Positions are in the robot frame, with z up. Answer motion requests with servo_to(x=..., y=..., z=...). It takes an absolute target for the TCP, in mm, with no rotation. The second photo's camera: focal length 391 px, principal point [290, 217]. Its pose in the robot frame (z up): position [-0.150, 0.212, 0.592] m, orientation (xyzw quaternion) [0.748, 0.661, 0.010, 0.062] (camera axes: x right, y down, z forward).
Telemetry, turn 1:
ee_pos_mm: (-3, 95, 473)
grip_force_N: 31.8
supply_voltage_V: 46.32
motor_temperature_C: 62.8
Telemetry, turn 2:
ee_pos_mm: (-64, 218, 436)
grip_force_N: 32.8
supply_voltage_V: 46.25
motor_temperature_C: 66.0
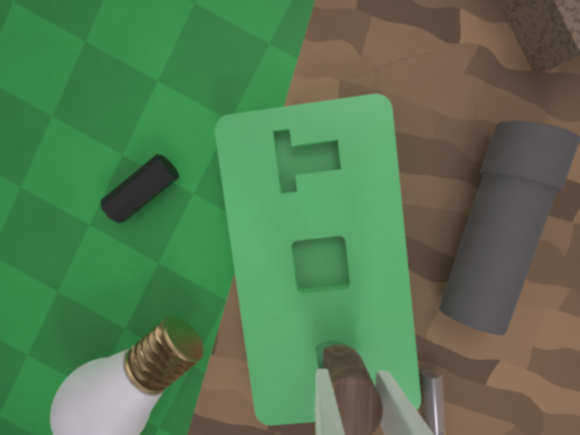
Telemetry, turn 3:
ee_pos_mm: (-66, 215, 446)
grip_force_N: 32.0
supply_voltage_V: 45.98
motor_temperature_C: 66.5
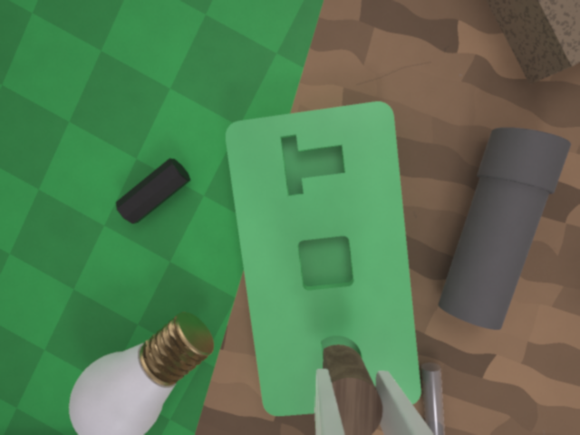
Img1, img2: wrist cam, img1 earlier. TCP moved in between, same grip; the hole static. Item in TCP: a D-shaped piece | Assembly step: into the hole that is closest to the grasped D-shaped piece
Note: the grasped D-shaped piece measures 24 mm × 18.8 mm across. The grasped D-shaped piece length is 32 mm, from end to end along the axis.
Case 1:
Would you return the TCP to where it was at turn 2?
servo_to(x=-64, y=218, z=436)

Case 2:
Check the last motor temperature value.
66.5 C
